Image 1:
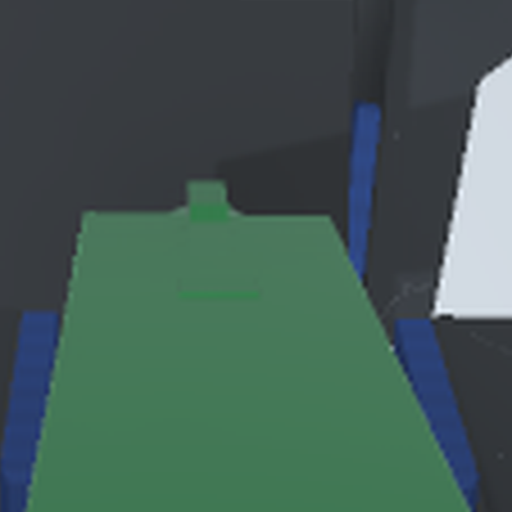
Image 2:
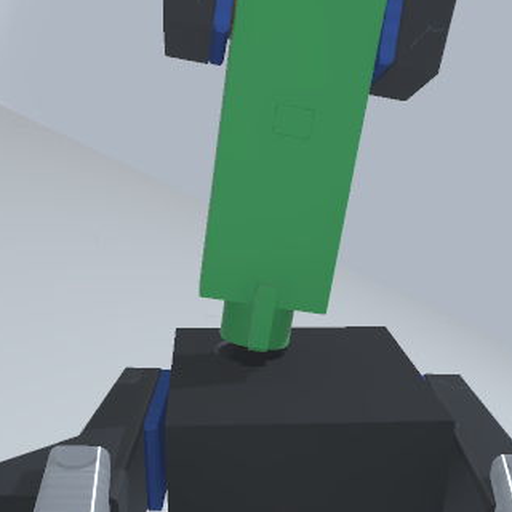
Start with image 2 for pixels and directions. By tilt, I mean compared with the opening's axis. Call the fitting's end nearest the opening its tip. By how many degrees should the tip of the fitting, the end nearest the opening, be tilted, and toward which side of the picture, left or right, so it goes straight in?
8.1° to the right
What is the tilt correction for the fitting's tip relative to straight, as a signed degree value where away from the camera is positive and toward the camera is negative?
+6.6°
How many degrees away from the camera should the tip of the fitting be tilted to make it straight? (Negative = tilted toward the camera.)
6.6°
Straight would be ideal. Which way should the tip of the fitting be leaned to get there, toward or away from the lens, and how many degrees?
Away from the lens, 6.6°
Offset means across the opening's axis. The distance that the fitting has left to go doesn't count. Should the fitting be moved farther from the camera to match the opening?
Yes
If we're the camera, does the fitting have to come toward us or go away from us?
away from us
